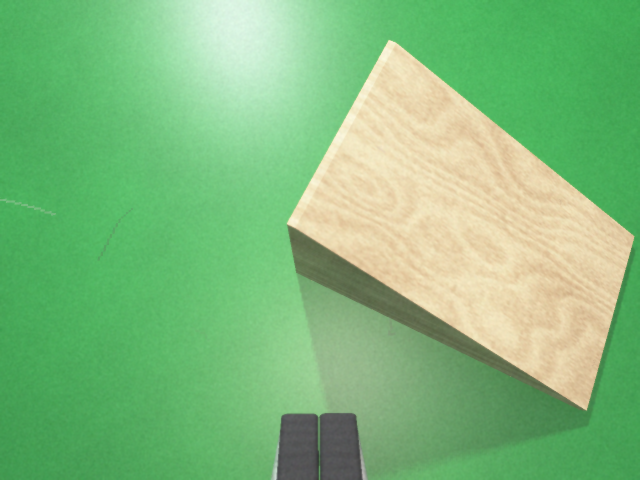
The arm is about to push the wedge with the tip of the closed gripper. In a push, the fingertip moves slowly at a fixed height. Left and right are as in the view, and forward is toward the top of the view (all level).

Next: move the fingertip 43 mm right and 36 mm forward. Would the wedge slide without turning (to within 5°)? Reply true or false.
false

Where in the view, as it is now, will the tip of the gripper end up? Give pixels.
(483, 287)
